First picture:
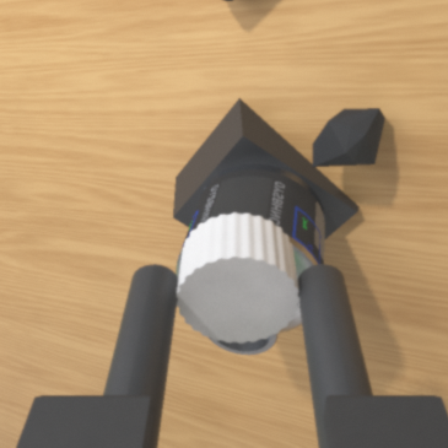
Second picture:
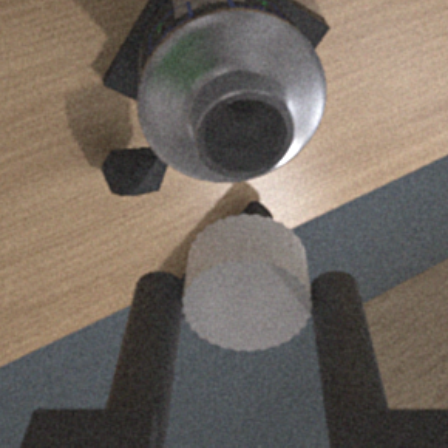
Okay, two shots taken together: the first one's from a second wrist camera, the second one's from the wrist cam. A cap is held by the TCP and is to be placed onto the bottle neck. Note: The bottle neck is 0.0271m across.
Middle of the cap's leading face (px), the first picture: (238, 256)
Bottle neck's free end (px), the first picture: (239, 330)
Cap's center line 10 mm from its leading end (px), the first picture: (238, 283)
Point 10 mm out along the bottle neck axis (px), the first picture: (233, 358)
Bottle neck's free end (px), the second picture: (245, 137)
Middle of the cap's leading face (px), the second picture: (247, 259)
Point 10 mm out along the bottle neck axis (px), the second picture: (252, 157)
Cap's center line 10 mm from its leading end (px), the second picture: (247, 287)
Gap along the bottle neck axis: 3.1 mm
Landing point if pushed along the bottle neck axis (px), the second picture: (245, 252)
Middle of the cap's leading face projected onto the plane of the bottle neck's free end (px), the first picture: (239, 248)
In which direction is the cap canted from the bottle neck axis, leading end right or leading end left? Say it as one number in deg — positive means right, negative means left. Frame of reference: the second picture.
+10
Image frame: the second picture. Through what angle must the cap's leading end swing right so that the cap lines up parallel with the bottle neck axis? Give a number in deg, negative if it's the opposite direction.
-10
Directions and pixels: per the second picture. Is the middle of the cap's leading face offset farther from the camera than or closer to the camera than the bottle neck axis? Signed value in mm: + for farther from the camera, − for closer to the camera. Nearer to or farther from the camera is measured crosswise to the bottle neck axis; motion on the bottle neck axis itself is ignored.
+38.3
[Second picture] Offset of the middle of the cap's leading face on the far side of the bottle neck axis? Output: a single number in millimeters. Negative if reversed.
+38.3
